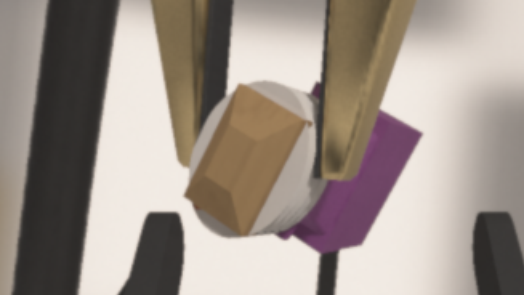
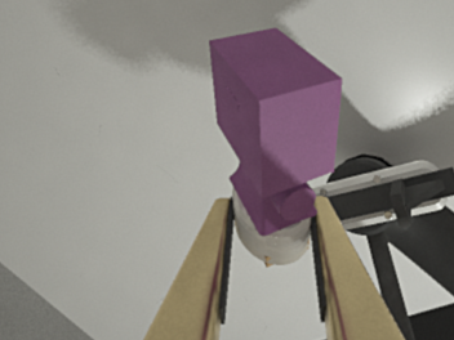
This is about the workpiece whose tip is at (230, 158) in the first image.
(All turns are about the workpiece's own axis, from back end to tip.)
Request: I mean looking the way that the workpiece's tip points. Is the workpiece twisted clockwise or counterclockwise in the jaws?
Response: counterclockwise
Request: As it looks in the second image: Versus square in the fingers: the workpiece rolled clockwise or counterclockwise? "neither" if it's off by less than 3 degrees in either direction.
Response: counterclockwise
